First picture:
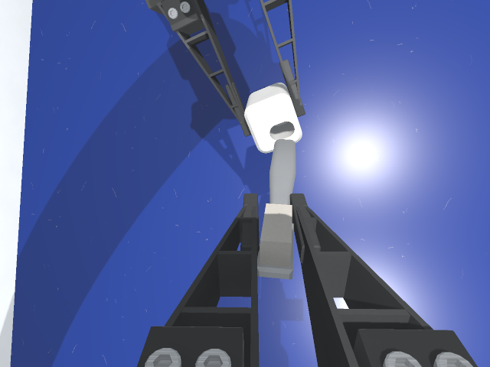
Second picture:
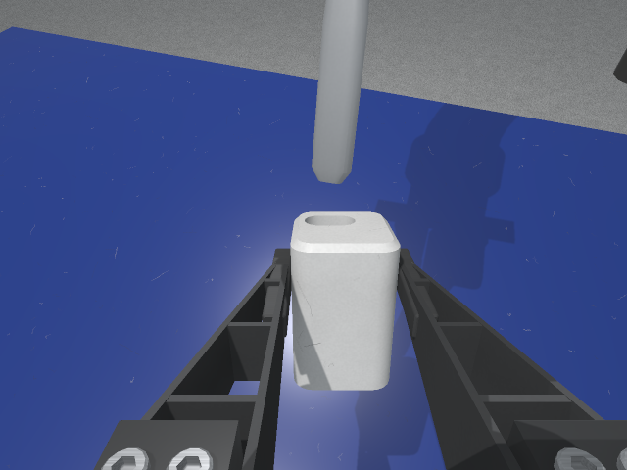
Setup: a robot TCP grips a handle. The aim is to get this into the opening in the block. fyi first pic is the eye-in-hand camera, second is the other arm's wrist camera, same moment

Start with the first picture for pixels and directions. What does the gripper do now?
Swing the handle's rear end 4.7 degrees right, pivoting on its leading end. Twist it 21.8 degrees counterclockwise, as seen from its rear end. Shift the handle 4.3 mm towards the camera. Then guide it straight in.
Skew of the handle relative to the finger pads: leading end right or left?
Right
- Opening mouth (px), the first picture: (282, 131)
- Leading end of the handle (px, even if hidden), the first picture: (285, 142)
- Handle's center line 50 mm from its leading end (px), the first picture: (282, 177)
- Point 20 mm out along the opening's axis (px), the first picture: (283, 140)
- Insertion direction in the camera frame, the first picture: [0.06, -0.46, 0.89]
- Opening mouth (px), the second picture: (329, 220)
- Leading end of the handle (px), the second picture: (330, 181)
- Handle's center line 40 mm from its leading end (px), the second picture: (343, 45)
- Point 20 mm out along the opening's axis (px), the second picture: (330, 158)
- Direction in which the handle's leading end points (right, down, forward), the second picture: [-0.08, 0.92, 0.37]
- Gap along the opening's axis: 12.0 mm
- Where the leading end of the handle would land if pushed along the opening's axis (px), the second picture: (329, 216)
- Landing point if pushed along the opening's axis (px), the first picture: (284, 137)
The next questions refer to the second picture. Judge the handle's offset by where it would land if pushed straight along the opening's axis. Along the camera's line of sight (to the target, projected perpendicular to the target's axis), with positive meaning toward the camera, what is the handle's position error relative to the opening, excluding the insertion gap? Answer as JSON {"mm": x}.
{"mm": -4.4}
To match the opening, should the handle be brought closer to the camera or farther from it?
Closer
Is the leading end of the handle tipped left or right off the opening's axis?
Left
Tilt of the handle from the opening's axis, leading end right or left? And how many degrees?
Left, 4.7 degrees
